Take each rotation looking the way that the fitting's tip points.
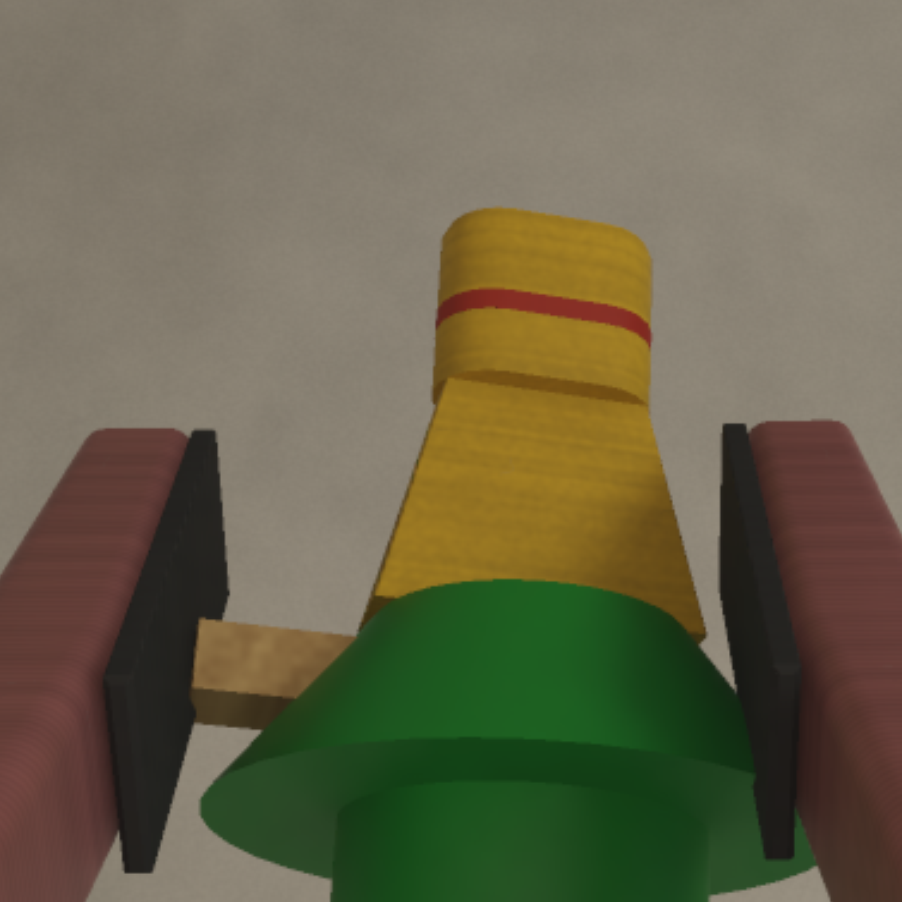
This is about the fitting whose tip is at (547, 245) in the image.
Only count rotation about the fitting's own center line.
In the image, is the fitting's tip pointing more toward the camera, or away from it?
away
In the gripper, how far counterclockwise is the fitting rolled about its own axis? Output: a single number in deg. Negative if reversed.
-14
